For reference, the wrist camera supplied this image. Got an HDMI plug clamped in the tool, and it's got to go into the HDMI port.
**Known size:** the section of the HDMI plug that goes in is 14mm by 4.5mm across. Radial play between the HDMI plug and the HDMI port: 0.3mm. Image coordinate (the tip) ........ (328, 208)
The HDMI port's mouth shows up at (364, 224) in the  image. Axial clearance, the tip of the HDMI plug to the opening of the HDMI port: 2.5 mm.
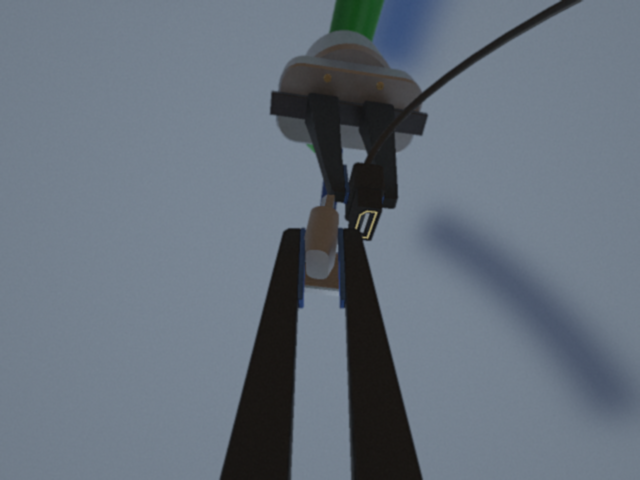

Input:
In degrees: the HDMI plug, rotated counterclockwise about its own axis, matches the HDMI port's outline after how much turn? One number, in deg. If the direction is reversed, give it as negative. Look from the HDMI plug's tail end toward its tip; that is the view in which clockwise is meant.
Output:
-8

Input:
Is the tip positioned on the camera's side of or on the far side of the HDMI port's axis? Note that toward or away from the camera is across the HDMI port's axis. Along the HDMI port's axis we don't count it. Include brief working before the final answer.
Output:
Tip at (328, 208), HDMI port at (364, 224)
Gap along the axis ≈ 2.5 mm
Pushed straight in, it lands at (328, 203)
Its miss has a component of 21.1 px towards the camera
Scale that way ≈ 1.81 px/mm
Offset = 21.1 / 1.81 = 11.7 mm
Answer: Camera's side
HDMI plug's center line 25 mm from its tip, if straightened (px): (325, 263)
